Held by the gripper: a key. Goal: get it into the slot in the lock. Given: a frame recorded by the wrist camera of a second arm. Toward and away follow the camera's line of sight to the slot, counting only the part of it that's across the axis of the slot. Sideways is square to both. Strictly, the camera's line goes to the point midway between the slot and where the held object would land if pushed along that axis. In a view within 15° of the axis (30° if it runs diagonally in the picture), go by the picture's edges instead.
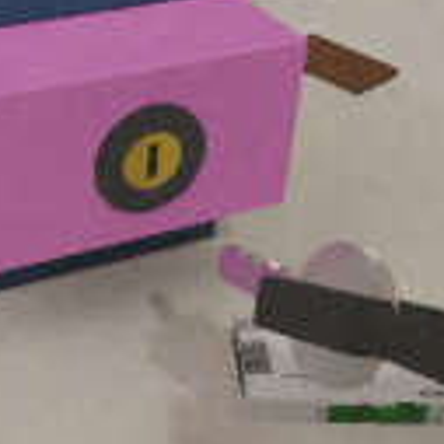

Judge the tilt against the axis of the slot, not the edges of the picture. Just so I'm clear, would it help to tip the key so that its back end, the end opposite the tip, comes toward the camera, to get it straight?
No
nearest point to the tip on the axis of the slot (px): (221, 234)
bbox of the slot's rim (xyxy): [146, 143, 158, 178]
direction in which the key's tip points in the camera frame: [-0.36, -0.17, 0.92]
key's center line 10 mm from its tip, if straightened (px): (248, 282)
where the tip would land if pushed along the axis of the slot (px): (155, 180)
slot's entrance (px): (152, 161)
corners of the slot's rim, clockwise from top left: (148, 145), (158, 143), (156, 176), (146, 178)
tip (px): (223, 255)
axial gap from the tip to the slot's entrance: 31.7 mm
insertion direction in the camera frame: [-0.41, -0.50, 0.77]
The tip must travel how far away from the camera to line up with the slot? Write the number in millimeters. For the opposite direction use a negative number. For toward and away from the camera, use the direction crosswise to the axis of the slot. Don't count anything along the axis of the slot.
-5.1
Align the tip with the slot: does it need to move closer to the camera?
yes
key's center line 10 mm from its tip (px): (246, 267)
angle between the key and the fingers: 10°
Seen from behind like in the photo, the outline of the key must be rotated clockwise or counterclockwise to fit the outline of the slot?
counterclockwise
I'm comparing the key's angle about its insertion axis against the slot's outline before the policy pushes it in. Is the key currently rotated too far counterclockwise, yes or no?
No.
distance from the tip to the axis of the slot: 5.8 mm
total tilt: 21°
